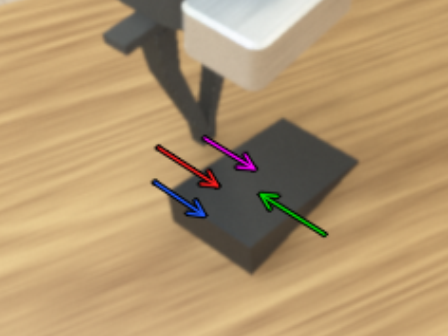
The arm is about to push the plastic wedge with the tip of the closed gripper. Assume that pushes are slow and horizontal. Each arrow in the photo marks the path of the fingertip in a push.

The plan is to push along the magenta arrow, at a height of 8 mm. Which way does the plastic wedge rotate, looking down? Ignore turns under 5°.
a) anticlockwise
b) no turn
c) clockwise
c
